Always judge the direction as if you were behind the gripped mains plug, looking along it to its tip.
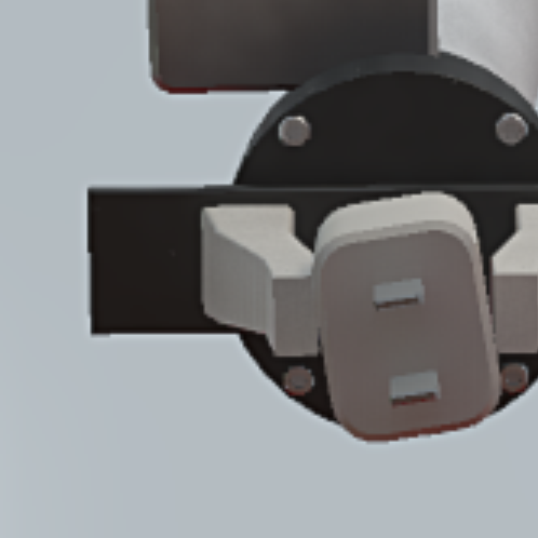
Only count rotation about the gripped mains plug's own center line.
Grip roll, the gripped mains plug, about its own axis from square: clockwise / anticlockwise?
Clockwise
